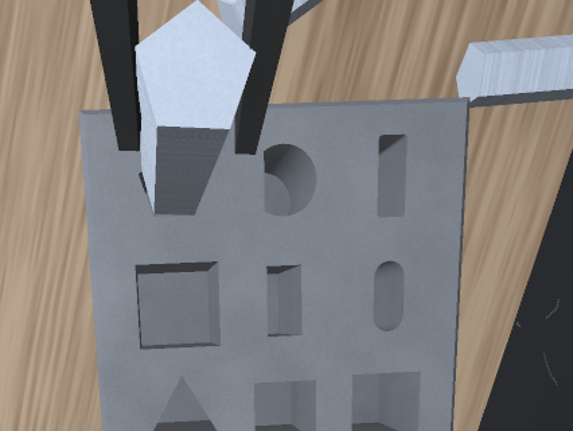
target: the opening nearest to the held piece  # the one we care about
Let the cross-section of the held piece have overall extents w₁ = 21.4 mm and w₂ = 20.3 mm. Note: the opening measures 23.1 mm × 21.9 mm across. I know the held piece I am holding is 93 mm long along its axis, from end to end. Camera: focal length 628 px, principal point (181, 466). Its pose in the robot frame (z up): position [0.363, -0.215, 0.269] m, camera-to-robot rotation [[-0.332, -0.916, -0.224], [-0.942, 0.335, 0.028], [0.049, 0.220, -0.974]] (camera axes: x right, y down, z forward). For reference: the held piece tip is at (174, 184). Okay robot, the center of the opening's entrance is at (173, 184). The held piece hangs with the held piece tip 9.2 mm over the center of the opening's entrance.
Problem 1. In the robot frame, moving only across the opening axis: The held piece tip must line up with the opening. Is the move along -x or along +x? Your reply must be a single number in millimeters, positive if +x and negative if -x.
+1.7
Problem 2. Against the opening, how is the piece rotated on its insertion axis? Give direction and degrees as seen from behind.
Clockwise 4.2°
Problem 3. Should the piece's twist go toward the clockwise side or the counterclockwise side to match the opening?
counterclockwise
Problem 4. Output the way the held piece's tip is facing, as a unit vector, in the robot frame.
[0.00, 0.00, -1.00]
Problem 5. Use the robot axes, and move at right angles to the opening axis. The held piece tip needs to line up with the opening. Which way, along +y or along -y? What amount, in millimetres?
-y, 0.4 mm
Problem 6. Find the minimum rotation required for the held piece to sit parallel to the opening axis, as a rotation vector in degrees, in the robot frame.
[0, 0, 0]
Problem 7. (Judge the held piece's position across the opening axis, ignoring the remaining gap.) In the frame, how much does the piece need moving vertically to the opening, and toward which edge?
1.8 mm, toward the top edge
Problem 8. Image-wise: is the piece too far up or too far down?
Too far down
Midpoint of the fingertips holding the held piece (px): (187, 132)
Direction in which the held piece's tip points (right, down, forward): [-0.05, -0.22, 0.97]
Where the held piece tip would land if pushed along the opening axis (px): (173, 190)
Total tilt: 0.0°
